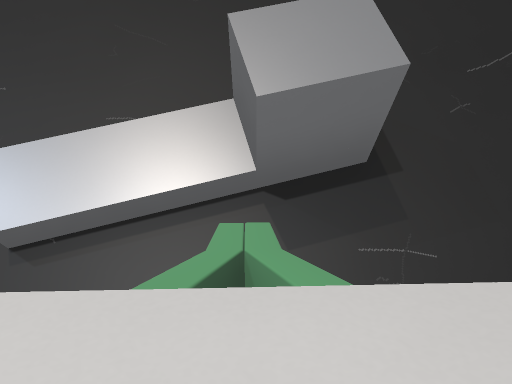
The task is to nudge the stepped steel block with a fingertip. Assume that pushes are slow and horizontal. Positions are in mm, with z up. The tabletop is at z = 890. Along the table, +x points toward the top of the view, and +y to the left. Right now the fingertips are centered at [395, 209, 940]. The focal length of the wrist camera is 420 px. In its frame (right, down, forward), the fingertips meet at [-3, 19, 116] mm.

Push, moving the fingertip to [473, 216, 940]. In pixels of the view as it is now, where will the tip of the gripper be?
[228, 50]

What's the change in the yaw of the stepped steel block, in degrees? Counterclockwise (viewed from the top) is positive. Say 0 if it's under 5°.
0

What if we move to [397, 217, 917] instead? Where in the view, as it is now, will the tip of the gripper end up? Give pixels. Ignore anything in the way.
[220, 275]

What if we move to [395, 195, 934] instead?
[292, 265]

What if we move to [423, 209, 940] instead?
[246, 171]

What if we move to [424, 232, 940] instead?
[171, 166]

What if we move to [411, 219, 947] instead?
[210, 194]

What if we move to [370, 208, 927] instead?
[249, 361]
